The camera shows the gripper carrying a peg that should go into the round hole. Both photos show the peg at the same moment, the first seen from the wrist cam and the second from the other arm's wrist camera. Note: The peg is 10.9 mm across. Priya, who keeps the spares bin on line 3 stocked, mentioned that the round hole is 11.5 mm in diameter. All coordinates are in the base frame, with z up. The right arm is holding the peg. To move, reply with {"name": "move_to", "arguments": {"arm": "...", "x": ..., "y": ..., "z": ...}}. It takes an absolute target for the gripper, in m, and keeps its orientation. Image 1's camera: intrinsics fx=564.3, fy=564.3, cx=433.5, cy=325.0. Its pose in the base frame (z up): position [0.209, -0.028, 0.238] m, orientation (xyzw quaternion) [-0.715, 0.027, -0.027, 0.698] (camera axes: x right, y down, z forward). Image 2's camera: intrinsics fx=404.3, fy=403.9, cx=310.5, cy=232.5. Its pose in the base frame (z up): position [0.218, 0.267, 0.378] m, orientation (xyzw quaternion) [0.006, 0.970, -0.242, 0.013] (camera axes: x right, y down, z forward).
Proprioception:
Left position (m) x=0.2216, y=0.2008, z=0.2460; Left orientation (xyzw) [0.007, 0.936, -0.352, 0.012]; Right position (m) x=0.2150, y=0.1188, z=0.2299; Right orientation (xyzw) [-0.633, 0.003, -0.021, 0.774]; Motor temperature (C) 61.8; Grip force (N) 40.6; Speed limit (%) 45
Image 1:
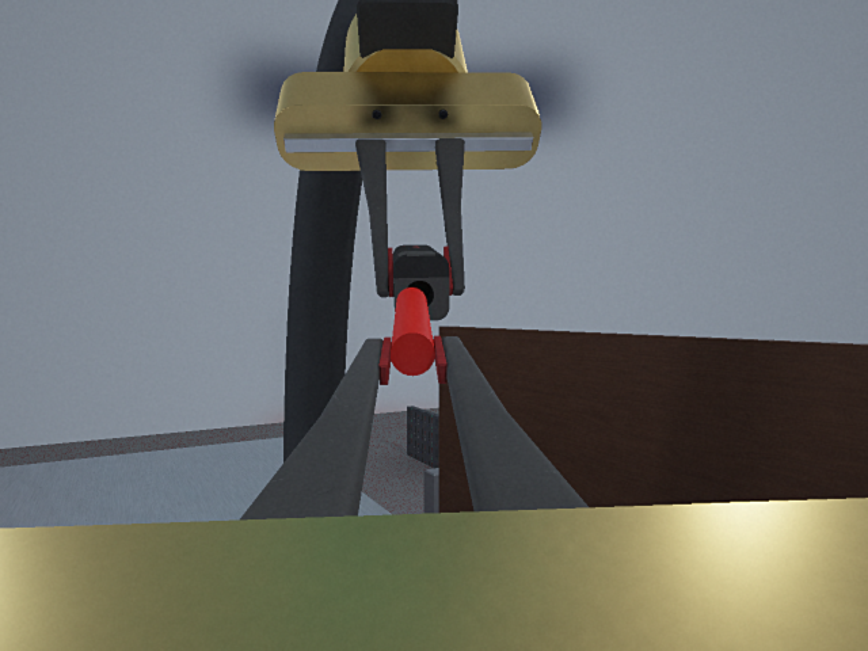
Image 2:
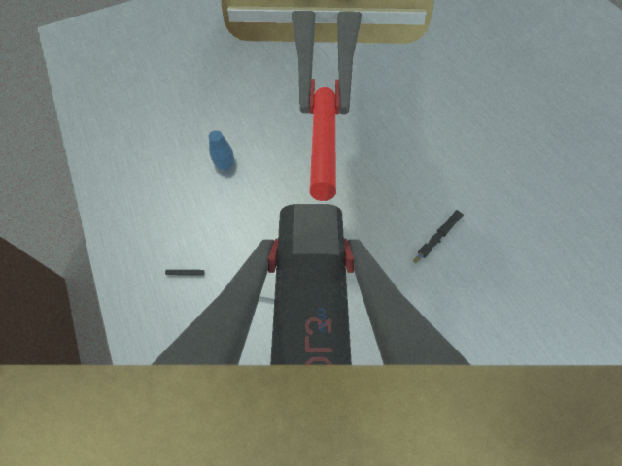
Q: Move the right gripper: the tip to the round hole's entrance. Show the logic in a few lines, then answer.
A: Now at x=0.2150, y=0.1188, z=0.2299
Move by x=0.0039, y=0.0198, z=0.0034
x: 0.2150 + 0.0039 = 0.2189
y: 0.1188 + 0.0198 = 0.1386
z: 0.2299 + 0.0034 = 0.2333
Final answer: {"name": "move_to", "arguments": {"arm": "right", "x": 0.2189, "y": 0.1386, "z": 0.2333}}
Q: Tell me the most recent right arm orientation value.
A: [-0.633, 0.003, -0.021, 0.774]
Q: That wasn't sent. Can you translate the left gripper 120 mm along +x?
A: {"name": "move_to", "arguments": {"arm": "left", "x": 0.3416, "y": 0.2008, "z": 0.2460}}
